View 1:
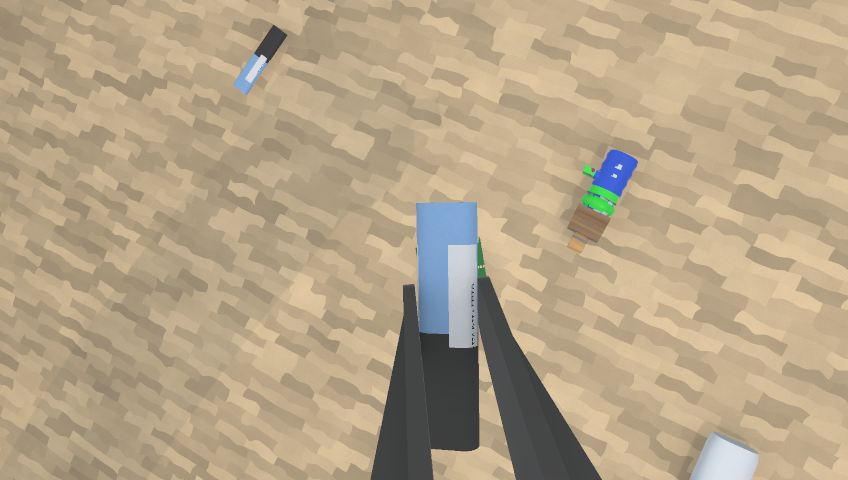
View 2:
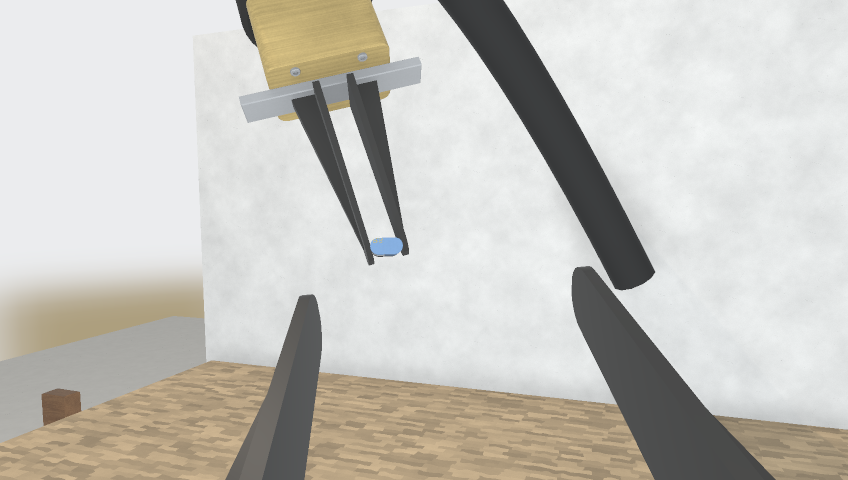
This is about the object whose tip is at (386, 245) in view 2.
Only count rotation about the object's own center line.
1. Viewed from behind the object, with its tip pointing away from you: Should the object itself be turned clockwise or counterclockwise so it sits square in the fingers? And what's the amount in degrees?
Clockwise, 14°
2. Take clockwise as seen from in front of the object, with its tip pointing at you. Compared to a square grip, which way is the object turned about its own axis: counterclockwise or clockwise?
Clockwise
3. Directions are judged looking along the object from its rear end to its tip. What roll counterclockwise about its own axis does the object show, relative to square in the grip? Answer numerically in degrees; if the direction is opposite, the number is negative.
14
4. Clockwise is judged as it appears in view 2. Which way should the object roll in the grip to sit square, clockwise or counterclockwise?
Counterclockwise
